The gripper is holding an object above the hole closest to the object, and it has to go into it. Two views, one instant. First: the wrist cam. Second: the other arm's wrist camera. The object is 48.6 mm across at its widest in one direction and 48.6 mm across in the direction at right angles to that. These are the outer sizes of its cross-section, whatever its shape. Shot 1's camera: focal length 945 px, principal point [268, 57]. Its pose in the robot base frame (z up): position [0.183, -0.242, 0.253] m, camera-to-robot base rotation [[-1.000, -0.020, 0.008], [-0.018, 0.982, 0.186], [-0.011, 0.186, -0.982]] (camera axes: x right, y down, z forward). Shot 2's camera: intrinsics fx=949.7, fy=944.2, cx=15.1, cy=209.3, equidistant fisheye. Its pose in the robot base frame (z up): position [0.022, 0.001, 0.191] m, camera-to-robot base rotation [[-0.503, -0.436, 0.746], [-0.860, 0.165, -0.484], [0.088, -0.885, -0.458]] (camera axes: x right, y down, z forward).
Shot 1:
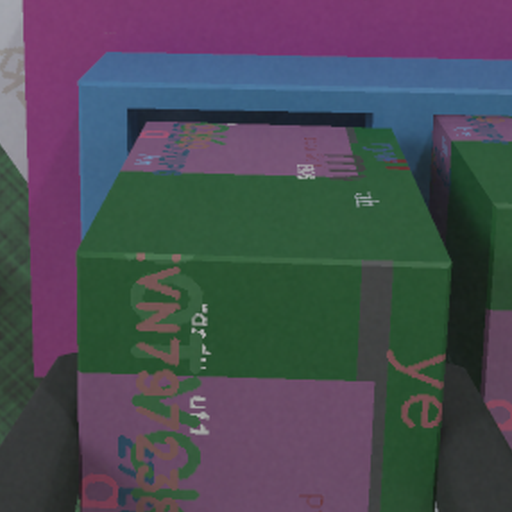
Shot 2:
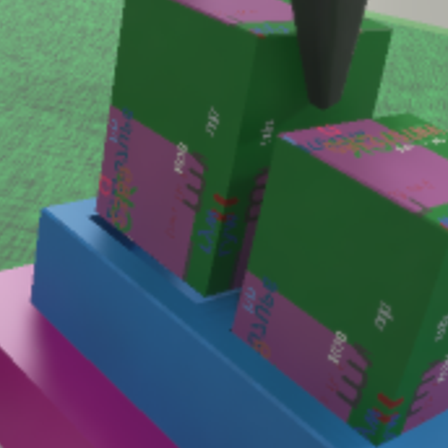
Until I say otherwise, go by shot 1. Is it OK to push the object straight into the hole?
Not yet. Move the object 3.8 mm left and 1.1 mm closer to the camera. Then guide it straight in.
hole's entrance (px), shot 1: [248, 227]
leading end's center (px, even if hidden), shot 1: [266, 239]
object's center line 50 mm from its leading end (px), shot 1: [261, 363]
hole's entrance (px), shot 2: [207, 240]
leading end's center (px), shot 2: [215, 237]
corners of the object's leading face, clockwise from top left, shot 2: [97, 213], [223, 188], [332, 260], [204, 297]
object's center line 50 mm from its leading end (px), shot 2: [248, 67]
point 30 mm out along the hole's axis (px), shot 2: [227, 143]
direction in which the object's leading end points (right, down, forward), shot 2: [-0.09, 0.88, 0.46]
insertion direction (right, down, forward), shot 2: [-0.09, 0.88, 0.46]
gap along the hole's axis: 3.3 mm
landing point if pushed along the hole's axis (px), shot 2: [212, 247]
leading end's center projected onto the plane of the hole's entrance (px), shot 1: [266, 233]
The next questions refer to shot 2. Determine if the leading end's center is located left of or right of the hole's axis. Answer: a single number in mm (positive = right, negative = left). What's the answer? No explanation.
1.9
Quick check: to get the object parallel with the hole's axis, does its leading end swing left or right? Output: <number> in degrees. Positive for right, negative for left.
0
